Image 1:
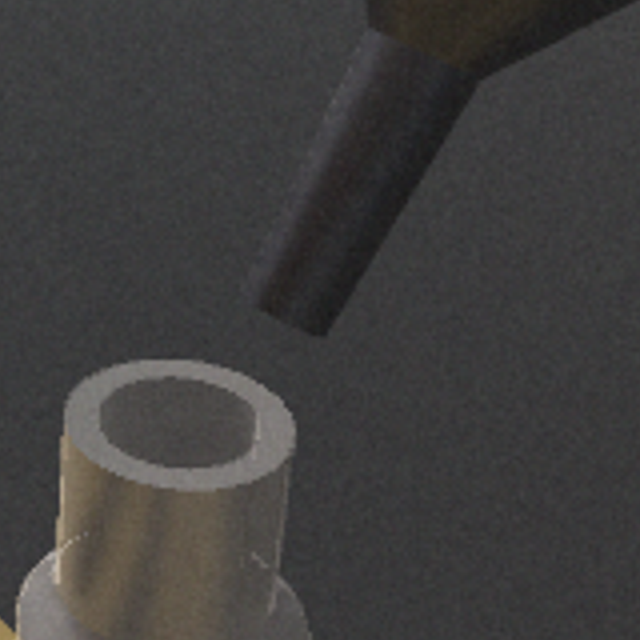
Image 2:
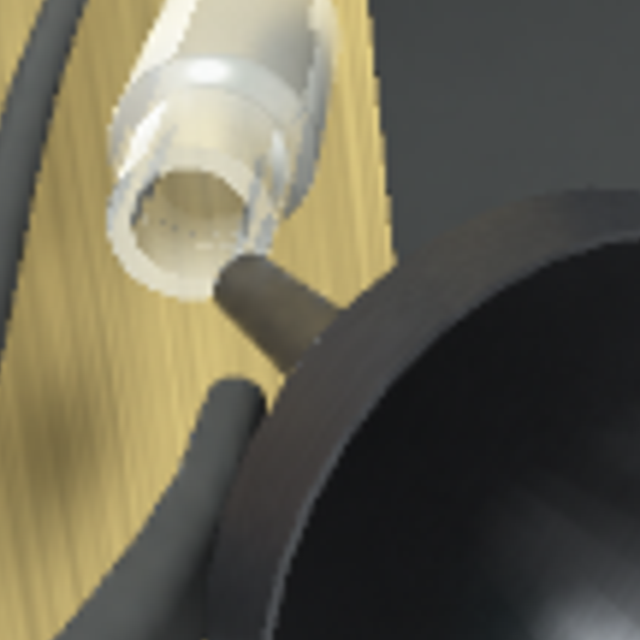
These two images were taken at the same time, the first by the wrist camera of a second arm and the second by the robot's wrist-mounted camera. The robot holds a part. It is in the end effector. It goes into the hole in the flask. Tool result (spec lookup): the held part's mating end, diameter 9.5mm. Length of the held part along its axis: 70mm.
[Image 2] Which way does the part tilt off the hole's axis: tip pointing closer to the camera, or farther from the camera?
farther
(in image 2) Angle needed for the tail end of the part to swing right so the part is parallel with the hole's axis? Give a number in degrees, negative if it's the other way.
-28.7
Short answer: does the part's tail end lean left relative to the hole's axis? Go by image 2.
no
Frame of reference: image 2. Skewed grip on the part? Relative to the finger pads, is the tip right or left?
left
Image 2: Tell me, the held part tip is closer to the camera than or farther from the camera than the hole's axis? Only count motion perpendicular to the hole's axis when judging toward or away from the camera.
farther
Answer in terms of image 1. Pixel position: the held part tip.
(282, 315)
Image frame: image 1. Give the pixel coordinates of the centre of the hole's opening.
(178, 421)
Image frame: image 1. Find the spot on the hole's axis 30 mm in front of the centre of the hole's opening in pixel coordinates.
(206, 96)
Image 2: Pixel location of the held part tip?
(245, 285)
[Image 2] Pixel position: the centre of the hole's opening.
(190, 222)
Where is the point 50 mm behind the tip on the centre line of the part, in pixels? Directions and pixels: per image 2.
(475, 477)
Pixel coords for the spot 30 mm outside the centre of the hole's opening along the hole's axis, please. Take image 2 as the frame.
(151, 346)
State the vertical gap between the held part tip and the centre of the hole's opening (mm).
10 mm
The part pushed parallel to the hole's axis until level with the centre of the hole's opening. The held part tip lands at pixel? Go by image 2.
(254, 246)
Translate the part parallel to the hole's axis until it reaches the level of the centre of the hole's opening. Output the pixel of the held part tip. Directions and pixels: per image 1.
(270, 415)
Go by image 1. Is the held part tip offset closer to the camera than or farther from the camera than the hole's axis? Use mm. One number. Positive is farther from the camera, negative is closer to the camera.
2
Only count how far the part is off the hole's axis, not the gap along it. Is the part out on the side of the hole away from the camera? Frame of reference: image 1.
Yes
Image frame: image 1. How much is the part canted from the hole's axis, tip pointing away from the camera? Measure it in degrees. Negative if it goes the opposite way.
-22.4
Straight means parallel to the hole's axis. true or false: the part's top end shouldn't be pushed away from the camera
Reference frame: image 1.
true
